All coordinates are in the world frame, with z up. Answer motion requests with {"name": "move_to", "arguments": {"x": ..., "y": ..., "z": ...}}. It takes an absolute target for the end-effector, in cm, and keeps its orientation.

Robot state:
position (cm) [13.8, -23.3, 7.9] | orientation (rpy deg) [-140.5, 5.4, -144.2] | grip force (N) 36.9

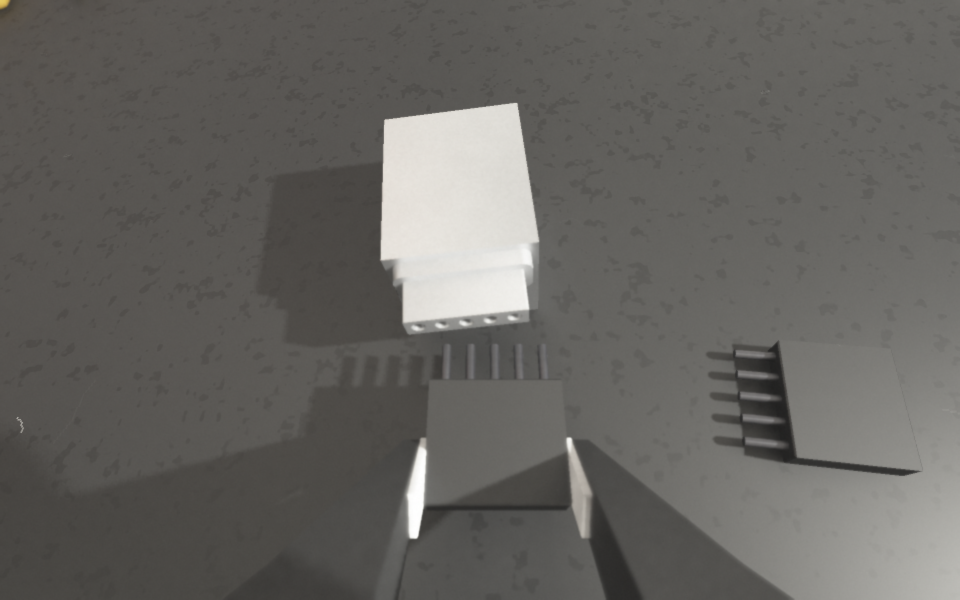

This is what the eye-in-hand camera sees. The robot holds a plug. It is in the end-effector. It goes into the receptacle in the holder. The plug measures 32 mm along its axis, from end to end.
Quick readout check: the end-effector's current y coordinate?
-23.3
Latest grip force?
36.9 N
